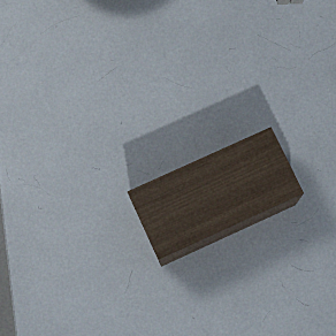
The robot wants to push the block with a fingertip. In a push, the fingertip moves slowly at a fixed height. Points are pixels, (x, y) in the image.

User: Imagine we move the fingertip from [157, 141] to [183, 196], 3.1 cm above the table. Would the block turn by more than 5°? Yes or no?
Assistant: Yes
